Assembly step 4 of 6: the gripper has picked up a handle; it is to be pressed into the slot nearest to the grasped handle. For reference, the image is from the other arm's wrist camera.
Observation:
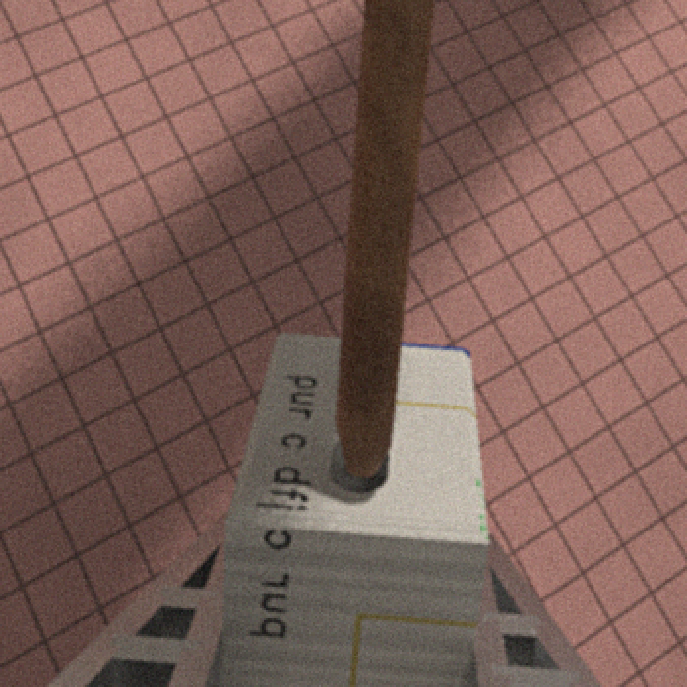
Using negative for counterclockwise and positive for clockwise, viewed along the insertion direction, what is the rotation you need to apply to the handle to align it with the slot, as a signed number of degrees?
+13°

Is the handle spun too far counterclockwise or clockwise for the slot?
Counterclockwise

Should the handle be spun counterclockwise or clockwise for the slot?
Clockwise

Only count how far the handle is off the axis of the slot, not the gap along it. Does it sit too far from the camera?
No.
